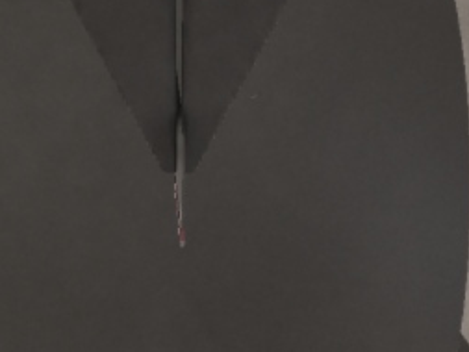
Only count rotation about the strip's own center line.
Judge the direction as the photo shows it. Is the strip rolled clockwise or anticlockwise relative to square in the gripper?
anticlockwise
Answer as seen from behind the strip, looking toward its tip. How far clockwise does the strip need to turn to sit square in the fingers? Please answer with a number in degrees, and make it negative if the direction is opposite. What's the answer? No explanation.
5
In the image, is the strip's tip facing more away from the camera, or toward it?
away
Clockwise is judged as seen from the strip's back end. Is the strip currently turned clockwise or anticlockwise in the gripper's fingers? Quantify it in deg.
5 deg anticlockwise
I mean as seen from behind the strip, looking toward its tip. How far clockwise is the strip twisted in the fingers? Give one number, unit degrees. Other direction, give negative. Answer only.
-5
